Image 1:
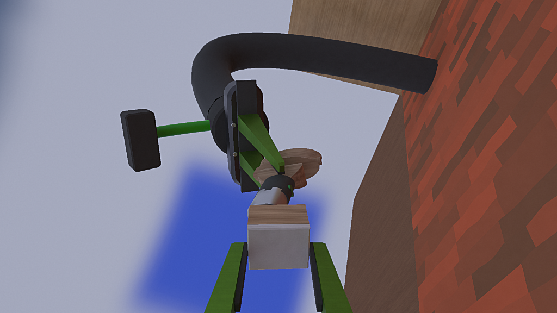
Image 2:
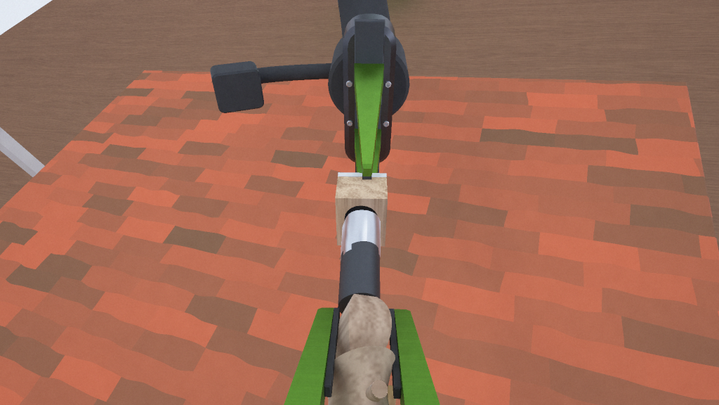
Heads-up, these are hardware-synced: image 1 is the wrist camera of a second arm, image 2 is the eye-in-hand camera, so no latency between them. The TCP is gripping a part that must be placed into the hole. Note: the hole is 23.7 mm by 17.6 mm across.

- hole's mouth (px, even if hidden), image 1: [277, 224]
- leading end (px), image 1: [264, 215]
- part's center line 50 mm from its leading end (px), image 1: [280, 181]
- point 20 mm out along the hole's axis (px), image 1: [276, 206]
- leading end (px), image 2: [360, 223]
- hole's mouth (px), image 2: [361, 223]
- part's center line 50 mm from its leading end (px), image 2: [358, 320]
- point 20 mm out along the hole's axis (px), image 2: [360, 249]
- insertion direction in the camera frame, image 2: [0.02, -0.61, 0.79]
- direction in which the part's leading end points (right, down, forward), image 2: [0.02, -0.78, 0.63]
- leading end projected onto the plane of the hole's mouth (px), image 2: [361, 211]
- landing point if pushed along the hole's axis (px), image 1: [263, 224]
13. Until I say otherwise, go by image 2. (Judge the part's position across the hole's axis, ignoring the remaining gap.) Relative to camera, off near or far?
Near
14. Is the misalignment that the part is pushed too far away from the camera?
No
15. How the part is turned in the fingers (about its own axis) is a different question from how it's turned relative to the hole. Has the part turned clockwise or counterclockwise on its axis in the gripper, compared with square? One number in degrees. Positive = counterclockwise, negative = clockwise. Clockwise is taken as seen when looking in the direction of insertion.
-15.0
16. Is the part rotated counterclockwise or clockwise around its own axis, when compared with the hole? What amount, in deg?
clockwise, 15.0°
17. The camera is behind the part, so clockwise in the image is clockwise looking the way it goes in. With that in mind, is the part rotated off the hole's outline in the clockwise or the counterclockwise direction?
It's rotated off in the clockwise direction.
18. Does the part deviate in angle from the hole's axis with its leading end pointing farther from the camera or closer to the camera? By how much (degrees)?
closer, 13.9°
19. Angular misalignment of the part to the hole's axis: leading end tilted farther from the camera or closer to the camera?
closer
